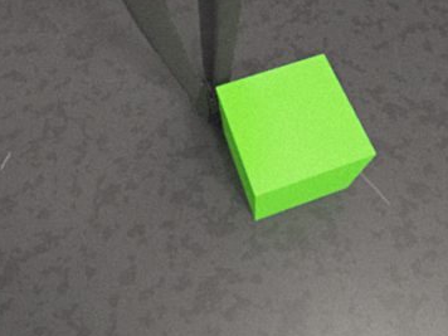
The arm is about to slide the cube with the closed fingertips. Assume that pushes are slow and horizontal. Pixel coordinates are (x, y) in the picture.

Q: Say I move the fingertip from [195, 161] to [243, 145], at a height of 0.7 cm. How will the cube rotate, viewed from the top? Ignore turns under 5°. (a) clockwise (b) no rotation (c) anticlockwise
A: a
